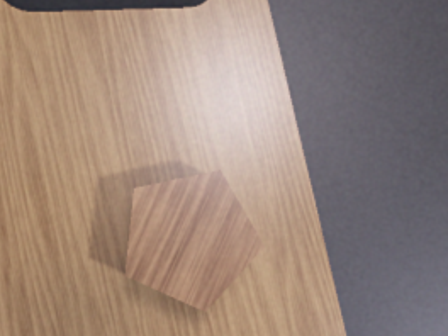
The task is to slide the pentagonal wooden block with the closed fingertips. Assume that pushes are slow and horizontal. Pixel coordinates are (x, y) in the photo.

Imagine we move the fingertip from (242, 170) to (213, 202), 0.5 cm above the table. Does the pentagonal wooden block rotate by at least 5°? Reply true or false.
false
